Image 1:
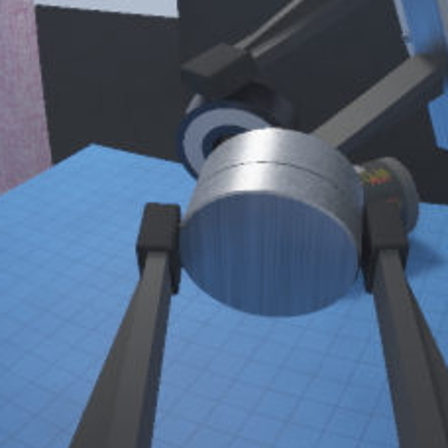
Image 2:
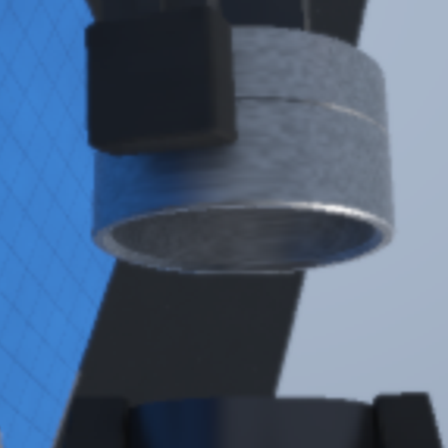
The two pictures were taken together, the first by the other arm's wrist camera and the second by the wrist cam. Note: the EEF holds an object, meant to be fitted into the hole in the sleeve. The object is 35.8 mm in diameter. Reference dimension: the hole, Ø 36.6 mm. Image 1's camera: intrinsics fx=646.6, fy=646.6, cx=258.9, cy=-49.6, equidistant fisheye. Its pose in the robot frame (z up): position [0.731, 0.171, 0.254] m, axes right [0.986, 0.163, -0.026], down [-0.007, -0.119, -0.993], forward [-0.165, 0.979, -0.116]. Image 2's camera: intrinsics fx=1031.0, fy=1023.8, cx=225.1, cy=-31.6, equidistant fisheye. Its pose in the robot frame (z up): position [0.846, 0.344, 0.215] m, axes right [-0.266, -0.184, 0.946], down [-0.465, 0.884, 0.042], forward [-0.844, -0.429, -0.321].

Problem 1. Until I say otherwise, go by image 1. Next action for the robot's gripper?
Swing the object's rear end 2° left, pivoting on its leading end. Move the object 15.0 mm right and 7.4 mm toward the camera. Then slide it straight in.
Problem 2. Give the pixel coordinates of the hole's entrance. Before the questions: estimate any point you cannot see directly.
(280, 195)
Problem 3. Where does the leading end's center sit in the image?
(234, 152)
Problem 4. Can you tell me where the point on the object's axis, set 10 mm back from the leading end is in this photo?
(242, 133)
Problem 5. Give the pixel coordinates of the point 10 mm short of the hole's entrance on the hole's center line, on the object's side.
(285, 171)
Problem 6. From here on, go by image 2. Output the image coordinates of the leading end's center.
(251, 411)
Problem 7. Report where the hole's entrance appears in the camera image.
(243, 244)
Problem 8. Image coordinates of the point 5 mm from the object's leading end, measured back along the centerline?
(251, 444)
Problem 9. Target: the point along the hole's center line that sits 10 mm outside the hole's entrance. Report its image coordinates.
(244, 314)
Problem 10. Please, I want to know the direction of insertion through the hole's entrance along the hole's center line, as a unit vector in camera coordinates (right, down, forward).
[-0.01, -0.88, 0.48]
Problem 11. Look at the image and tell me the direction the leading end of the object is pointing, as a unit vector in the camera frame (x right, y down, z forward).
[0.00, -0.85, 0.52]
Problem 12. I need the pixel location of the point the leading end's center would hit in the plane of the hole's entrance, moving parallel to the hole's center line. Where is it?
(249, 269)
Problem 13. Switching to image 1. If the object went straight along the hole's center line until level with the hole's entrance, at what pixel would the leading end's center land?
(218, 201)
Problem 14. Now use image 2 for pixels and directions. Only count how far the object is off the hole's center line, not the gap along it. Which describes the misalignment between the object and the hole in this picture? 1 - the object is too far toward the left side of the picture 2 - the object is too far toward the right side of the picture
2
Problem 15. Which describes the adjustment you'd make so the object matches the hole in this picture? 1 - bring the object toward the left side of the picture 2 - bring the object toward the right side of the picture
1
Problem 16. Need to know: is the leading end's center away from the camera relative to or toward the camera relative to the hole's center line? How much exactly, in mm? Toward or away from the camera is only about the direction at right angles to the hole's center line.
Away, 16.7 mm
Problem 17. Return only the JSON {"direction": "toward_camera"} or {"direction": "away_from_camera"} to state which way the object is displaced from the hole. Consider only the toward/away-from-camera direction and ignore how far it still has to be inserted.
{"direction": "away_from_camera"}
